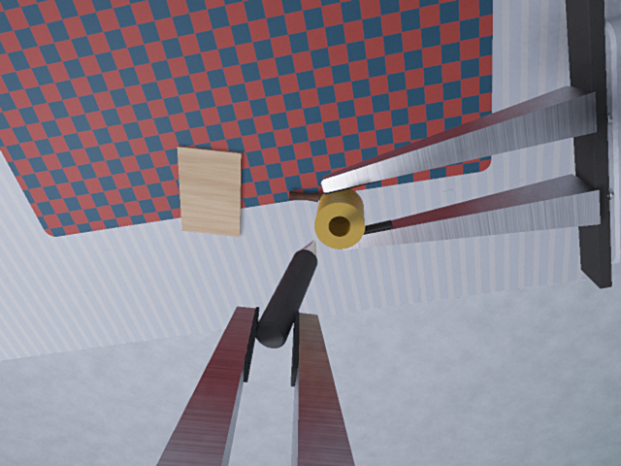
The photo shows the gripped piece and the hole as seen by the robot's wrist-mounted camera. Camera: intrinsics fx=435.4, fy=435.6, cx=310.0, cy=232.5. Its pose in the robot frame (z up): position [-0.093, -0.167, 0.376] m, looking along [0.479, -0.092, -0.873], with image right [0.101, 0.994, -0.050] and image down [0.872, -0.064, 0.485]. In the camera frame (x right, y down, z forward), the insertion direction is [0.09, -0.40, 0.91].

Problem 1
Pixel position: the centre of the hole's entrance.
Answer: (339, 226)

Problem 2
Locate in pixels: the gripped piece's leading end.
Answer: (313, 242)

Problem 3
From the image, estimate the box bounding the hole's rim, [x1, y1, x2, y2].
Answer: [328, 216, 350, 236]

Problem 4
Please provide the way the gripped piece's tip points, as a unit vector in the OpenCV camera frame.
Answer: [0.22, -0.43, 0.88]

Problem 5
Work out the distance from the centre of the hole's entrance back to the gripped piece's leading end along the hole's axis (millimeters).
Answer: 9.9 mm

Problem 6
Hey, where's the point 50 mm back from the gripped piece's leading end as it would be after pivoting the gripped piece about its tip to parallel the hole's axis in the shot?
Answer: (301, 303)

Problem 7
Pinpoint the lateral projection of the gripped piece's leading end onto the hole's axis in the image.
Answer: (338, 235)

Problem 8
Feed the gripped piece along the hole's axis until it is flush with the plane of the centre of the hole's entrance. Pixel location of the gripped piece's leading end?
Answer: (315, 233)

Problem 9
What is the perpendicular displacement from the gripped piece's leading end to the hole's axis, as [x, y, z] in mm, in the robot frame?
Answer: [-2.9, 11.4, 0.1]

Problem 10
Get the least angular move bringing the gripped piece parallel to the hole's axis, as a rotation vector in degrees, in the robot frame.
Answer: [-7, -1, -1]

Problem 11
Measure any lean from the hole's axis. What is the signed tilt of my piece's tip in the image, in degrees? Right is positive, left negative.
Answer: 7°

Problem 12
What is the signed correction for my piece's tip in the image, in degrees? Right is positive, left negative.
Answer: -7°

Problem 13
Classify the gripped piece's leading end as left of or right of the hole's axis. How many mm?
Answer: Left, 10.6 mm

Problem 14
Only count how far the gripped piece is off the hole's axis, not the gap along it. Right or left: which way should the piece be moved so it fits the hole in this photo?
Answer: right

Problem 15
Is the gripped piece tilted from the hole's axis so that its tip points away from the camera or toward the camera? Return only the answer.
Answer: Toward

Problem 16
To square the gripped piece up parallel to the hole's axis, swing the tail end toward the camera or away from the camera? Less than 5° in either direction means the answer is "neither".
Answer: neither

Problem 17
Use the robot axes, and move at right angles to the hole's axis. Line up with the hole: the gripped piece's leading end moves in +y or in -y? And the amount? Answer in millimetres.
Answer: +y, 11.4 mm

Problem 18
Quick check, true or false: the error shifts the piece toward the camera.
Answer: False

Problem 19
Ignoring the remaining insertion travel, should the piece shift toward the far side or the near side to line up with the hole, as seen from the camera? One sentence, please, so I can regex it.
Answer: It should shift toward the near side.

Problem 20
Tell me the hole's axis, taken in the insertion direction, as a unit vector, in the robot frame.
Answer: [0.09, 0.03, -1.00]
